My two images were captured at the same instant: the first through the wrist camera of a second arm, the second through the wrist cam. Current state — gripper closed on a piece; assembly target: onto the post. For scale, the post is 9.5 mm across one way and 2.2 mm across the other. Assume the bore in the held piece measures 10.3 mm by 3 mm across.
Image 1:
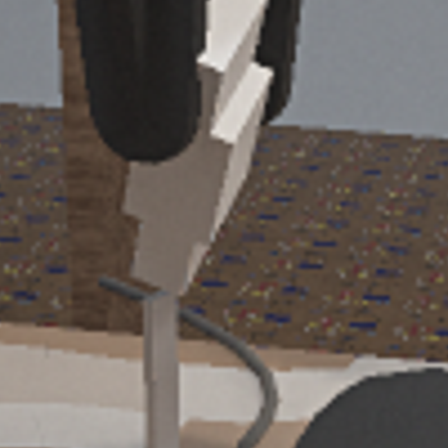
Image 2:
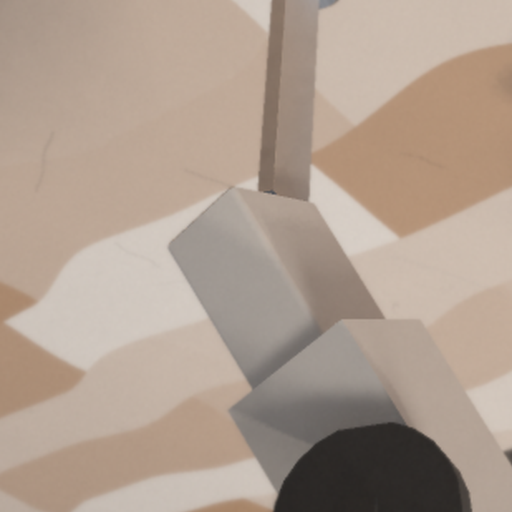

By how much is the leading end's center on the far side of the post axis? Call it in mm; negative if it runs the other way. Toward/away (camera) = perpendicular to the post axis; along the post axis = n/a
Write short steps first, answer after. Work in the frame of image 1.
Image 1: leading end at (173,255), post at (159,294)
Image 2: leading end at (243,223), post at (283,214)
Let g be the gap along the axis, d the offset away from image 1's camera, and s the offset to the right in image 1
s ≈ 2.9 mm
In image 1 it looks 7.8 mm out along the axis: 0.94 g + 0.33 d = 7.8
In image 2 it looks -4.6 mm across the axis (right is positive): -0.88 d + 0.47 s = -4.6
Solving: g = 5.9 mm, d = 6.8 mm
Answer: 6.8
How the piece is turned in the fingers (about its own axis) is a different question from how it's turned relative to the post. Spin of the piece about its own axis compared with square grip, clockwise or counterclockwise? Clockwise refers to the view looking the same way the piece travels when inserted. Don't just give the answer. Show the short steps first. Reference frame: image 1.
Across its leading end, its midline runs from (147,245) to (198,266)
Square in the fingers, that would run from (152,240) to (194,271)
So it's rolled about 18° counterclockwise
Answer: counterclockwise
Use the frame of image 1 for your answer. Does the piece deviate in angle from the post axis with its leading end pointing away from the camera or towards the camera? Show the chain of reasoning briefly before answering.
If it were straight, the piece would be seen about 72° from end-on
It's seen about 39° from end-on
Its rear end leans 72 - 39 = 33° towards the camera, so its leading end points away from the camera
Answer: away
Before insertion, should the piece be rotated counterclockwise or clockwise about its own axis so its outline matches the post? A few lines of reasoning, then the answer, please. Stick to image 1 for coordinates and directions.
Across its leading end, its midline runs from (147,245) to (198,266)
Matched to the post, that would run from (150,241) to (196,269)
So it's rolled about 12° counterclockwise
Answer: clockwise
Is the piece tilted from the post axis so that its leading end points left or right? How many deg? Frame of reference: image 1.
left, 8°
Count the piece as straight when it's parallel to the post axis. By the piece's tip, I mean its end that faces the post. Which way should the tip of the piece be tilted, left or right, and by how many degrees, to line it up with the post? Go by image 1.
Right, 8 degrees
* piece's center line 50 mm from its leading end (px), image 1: (209,82)
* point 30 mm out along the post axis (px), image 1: (155,148)
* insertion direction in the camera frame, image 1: [-0.06, 0.92, 0.39]
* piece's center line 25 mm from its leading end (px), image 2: (352,401)
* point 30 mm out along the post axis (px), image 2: (269,431)
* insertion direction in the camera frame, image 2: [0.00, -0.93, 0.38]
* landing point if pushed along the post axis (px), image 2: (246,181)
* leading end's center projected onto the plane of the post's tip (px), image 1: (173,283)
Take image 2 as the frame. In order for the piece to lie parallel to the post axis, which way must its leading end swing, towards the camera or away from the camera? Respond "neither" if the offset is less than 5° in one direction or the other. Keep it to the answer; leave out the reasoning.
away
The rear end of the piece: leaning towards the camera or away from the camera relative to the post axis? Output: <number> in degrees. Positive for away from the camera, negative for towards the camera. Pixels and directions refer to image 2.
9
